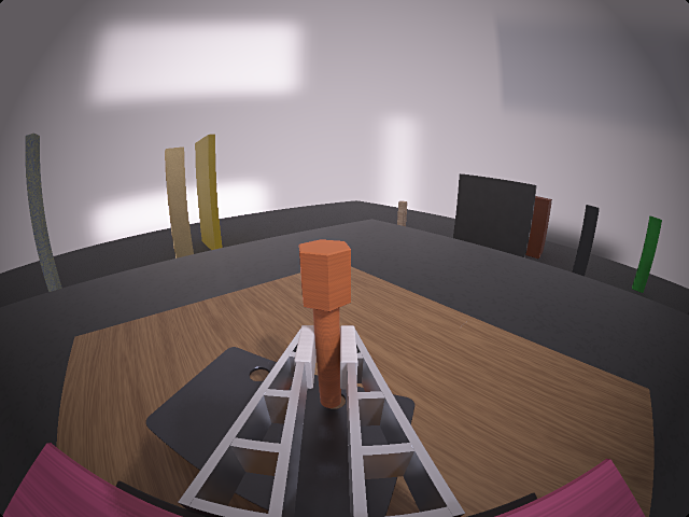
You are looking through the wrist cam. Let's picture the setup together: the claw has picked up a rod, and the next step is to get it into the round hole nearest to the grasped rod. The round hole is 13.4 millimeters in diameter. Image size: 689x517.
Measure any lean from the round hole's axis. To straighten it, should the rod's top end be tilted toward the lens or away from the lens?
Toward the lens, 2 degrees.
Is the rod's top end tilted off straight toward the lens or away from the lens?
Away from the lens, 2 degrees.
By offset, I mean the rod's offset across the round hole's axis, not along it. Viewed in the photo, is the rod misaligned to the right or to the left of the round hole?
Left
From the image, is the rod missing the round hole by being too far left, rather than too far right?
Yes
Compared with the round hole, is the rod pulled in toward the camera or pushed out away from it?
Pulled in
